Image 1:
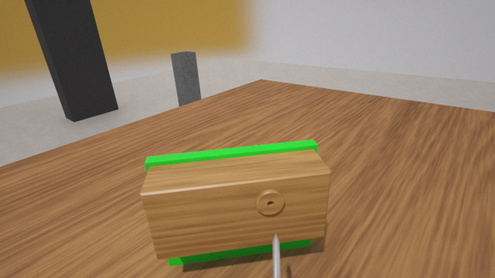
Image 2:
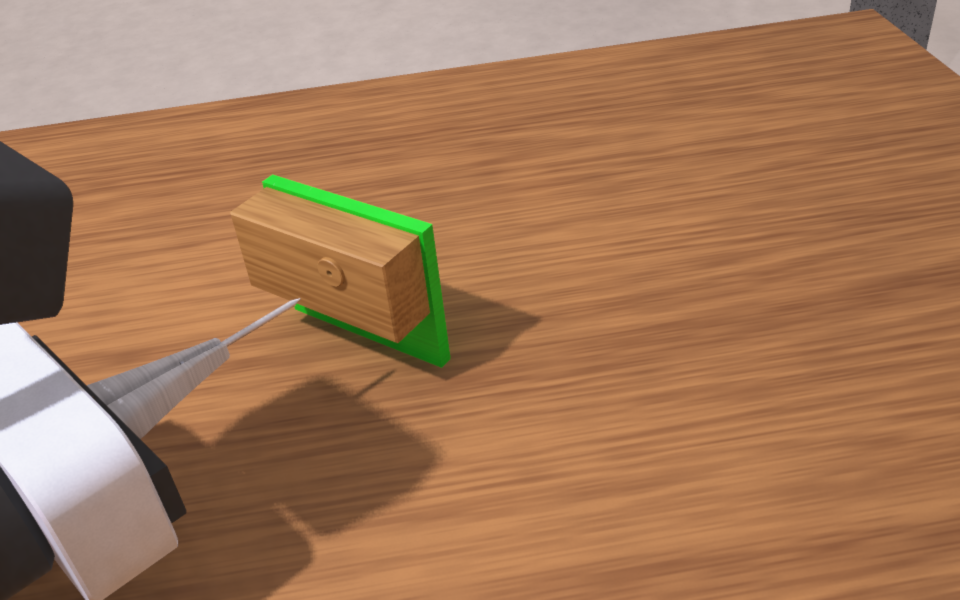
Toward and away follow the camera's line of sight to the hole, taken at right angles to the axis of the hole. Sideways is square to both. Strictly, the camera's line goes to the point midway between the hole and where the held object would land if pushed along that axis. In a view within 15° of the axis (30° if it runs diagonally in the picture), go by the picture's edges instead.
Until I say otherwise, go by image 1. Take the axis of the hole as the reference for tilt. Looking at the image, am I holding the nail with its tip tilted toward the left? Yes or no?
No
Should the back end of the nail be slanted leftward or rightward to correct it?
It should be slanted rightward.
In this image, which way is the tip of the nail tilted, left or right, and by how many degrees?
Right, 12 degrees
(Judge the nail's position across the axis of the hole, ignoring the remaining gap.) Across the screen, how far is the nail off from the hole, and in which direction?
1.7 mm to the left
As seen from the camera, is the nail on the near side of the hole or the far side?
far
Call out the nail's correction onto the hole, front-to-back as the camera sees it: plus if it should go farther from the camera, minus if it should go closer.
-1.6 mm
